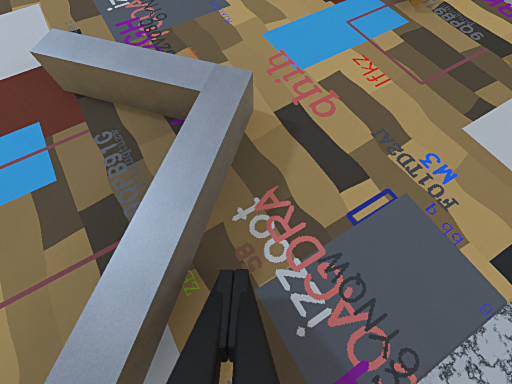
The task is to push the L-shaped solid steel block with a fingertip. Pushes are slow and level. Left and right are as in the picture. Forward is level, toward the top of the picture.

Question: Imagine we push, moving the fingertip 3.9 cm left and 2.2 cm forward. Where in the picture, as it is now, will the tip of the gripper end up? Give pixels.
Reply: (157, 228)

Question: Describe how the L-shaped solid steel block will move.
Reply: It slides, and turns clockwise by about 10° (seen from above).

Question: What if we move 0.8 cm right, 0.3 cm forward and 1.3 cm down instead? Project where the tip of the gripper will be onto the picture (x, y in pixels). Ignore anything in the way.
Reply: (252, 272)
